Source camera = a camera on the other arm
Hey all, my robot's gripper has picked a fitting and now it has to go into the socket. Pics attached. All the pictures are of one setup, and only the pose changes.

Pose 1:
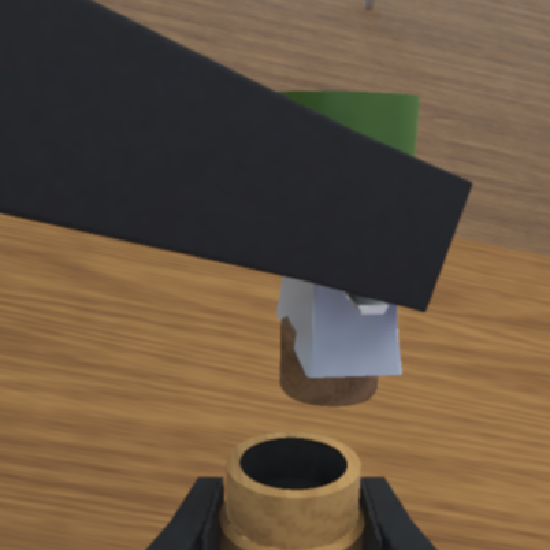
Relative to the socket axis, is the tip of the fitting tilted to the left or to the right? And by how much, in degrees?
0°
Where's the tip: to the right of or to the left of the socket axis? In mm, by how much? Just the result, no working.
right, 6 mm
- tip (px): [328, 388]
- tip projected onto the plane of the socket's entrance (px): [324, 457]

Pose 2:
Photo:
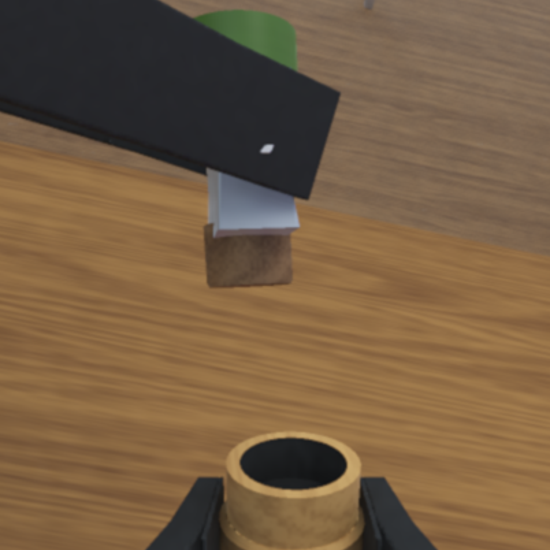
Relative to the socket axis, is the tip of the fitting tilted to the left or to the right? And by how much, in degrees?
right, 4°
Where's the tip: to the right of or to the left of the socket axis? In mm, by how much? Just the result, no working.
left, 9 mm
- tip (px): [250, 285]
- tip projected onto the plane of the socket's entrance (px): [250, 408]

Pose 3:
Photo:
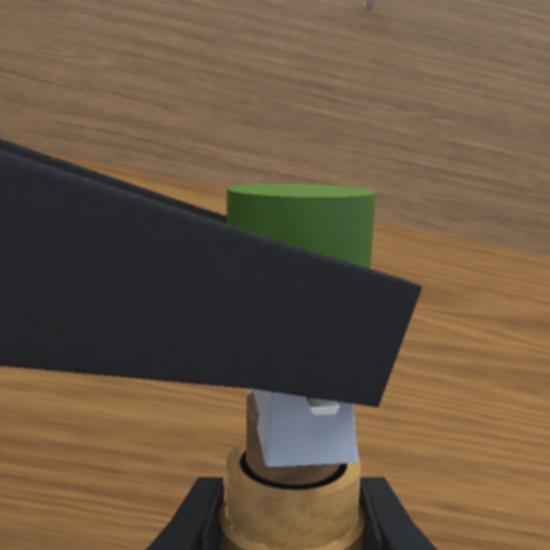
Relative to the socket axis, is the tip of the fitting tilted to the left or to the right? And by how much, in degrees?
0°
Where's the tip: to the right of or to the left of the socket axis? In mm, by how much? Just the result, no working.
0 mm
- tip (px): [293, 461]
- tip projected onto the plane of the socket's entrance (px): [293, 461]
